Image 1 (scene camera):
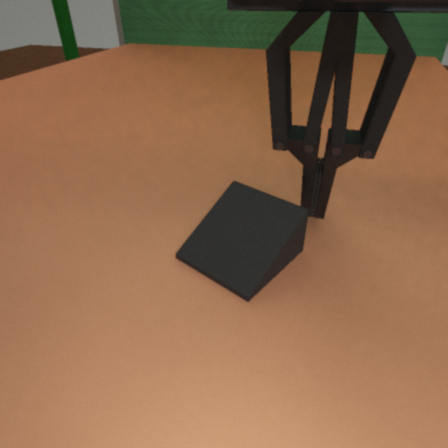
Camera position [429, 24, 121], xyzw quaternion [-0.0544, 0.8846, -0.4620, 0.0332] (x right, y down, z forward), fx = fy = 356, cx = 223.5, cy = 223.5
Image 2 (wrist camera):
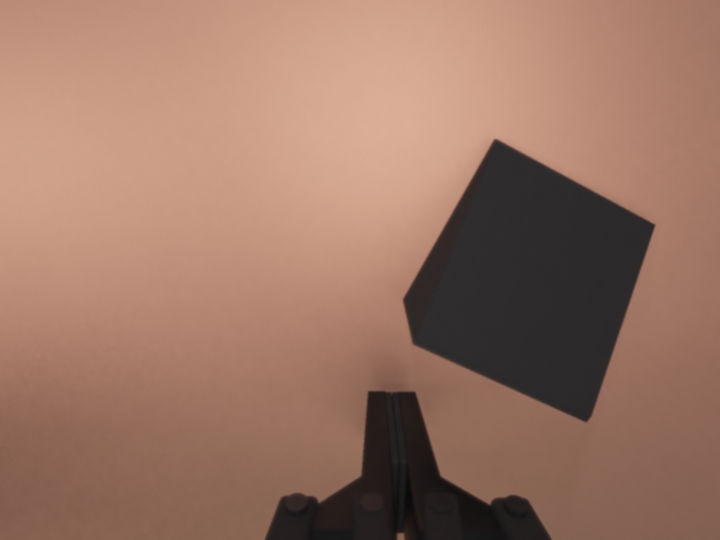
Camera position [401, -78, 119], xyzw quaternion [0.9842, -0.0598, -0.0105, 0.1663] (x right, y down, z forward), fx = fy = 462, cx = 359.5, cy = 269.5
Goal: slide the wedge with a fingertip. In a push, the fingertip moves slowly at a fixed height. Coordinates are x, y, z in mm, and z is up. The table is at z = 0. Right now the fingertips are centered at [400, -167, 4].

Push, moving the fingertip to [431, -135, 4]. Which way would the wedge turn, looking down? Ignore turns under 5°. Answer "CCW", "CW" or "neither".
neither
